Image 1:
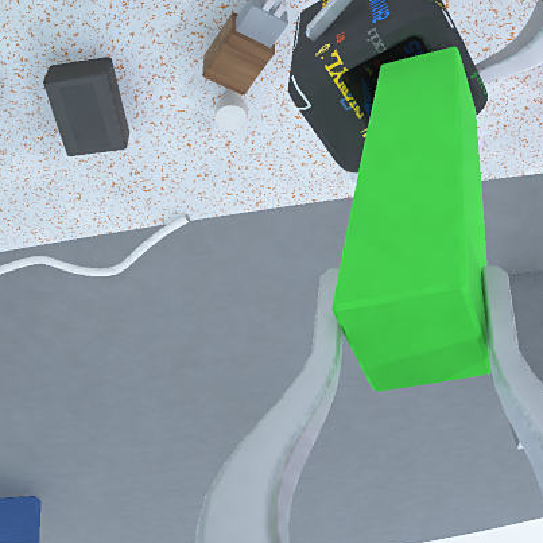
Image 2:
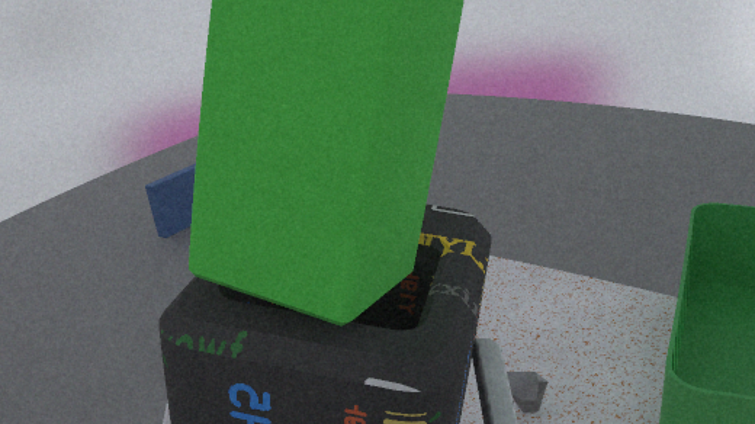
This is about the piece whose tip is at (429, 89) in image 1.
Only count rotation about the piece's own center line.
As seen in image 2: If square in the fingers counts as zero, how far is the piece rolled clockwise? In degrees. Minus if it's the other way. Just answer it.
-16
